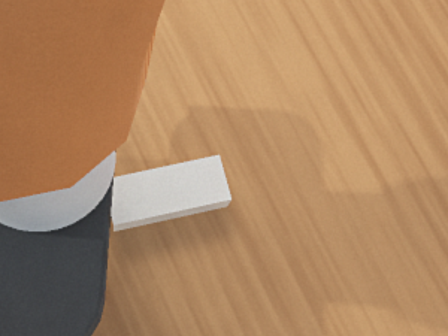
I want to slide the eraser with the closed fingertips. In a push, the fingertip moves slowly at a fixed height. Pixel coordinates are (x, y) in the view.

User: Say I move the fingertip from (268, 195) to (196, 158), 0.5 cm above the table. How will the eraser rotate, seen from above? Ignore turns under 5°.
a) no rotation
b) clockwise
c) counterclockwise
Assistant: c
